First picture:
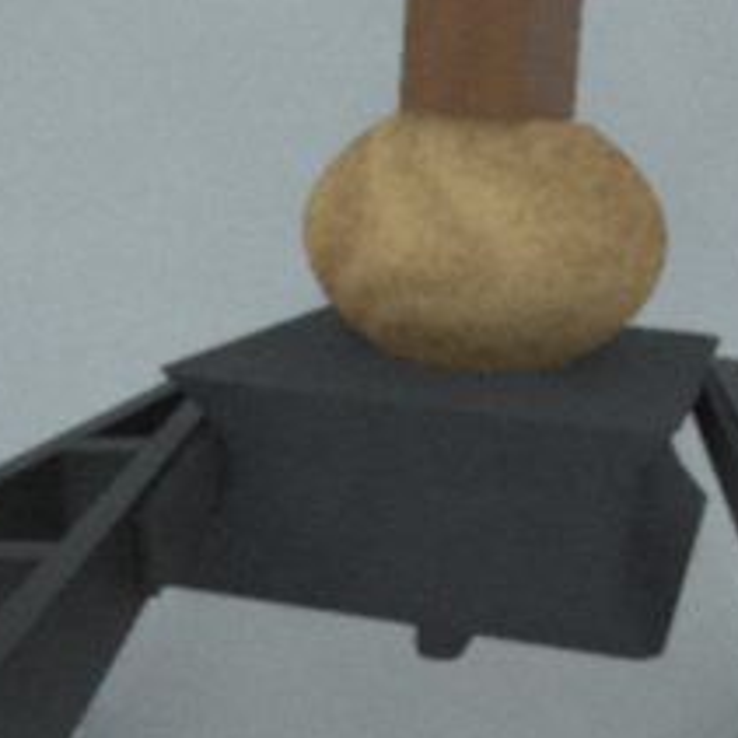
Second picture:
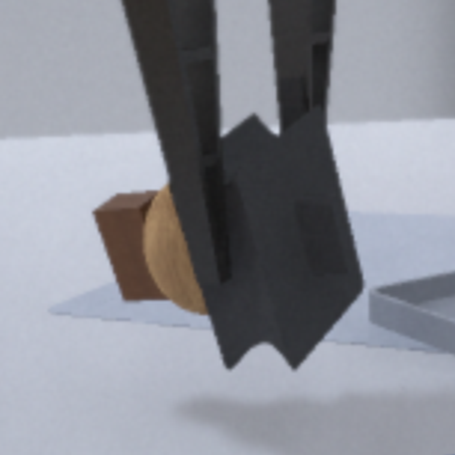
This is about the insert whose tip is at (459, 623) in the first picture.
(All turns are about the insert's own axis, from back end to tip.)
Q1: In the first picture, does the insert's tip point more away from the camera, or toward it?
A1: away
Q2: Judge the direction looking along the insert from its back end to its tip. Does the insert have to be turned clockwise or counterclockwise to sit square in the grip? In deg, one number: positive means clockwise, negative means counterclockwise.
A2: -12.7
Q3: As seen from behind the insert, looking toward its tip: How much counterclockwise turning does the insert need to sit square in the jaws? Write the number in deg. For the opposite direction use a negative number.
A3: 12.7
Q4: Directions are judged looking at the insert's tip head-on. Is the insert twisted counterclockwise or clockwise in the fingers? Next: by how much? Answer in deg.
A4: counterclockwise, 12.7 degrees
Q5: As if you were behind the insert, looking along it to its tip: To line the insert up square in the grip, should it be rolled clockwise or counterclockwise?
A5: counterclockwise
